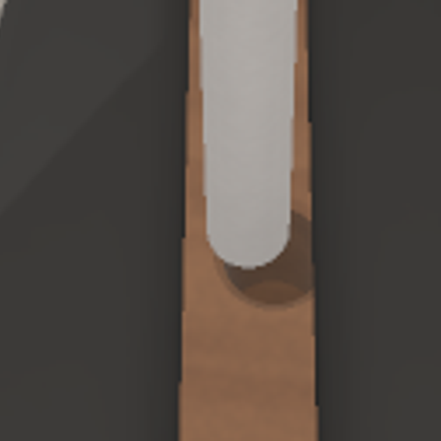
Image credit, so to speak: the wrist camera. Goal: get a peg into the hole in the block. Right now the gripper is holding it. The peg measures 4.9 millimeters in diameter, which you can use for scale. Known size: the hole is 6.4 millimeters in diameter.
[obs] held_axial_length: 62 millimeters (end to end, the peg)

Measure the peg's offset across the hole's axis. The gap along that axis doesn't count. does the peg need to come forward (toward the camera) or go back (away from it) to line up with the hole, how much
back, 1.9 mm
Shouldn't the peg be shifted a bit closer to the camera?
No
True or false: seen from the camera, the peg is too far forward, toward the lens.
True
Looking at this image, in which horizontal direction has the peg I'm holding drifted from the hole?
To the left.
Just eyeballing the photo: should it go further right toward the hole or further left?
It should go further right.
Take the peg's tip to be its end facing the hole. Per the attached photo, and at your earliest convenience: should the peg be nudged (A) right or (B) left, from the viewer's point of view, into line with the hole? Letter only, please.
A
